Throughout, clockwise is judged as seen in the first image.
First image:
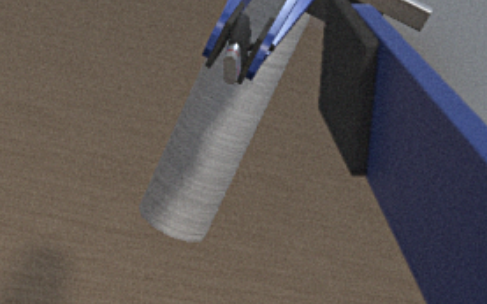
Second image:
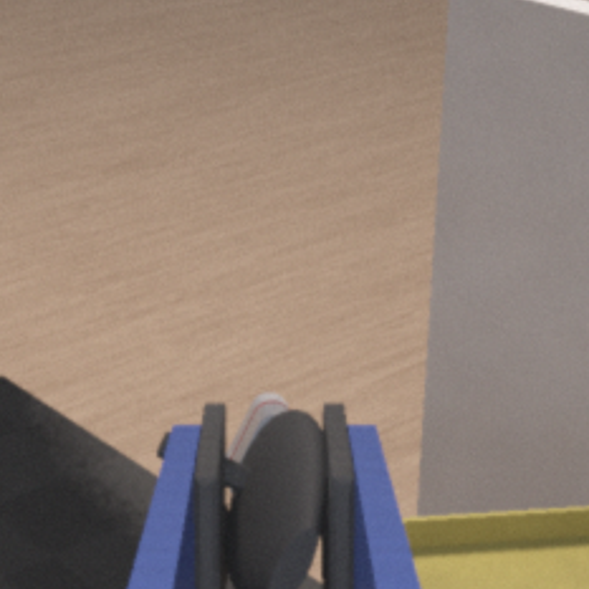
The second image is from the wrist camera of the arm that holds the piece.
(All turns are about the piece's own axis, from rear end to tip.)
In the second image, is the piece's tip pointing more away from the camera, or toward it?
Away

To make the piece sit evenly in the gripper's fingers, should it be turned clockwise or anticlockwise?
Clockwise
